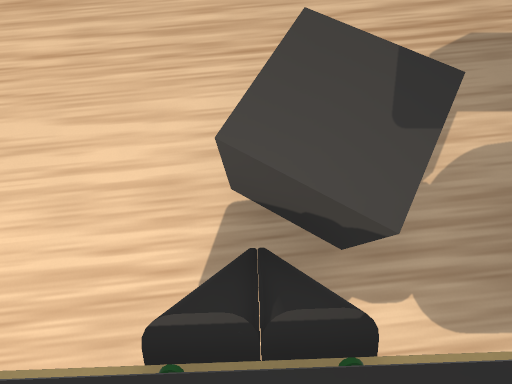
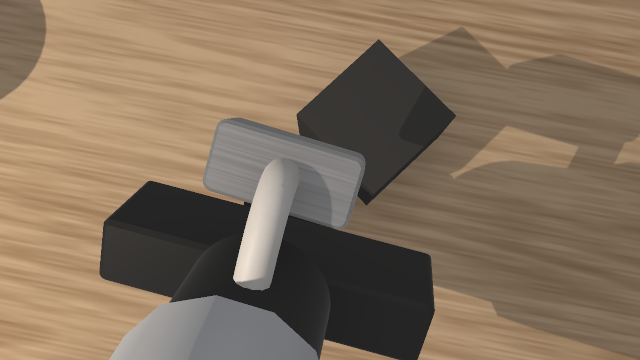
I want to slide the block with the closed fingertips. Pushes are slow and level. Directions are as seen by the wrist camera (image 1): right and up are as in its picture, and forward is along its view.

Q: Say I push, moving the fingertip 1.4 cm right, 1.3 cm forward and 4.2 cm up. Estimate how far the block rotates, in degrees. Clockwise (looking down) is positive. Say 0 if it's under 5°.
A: 13
